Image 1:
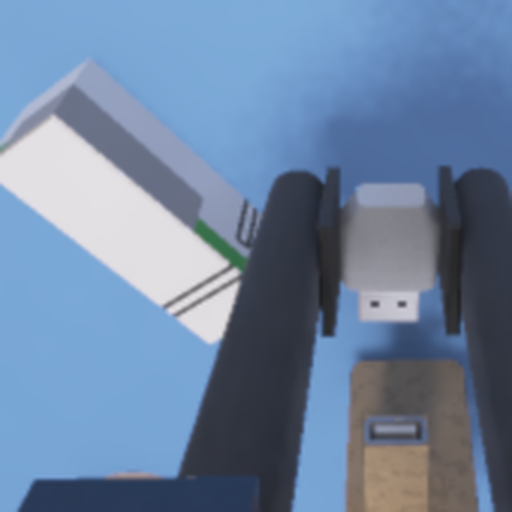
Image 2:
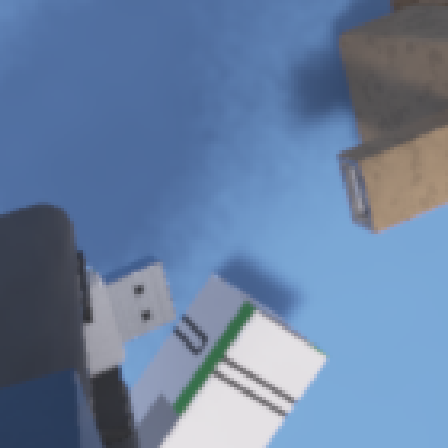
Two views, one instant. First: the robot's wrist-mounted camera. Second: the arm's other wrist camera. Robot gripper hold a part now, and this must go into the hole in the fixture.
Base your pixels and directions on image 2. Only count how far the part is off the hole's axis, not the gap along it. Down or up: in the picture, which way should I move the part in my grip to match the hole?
up
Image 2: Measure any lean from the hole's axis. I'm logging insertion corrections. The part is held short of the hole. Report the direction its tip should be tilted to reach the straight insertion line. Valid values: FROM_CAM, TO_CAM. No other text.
TO_CAM
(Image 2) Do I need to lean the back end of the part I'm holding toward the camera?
No.
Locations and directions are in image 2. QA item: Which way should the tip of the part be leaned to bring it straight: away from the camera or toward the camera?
The tip should be leaned 6° toward the camera.
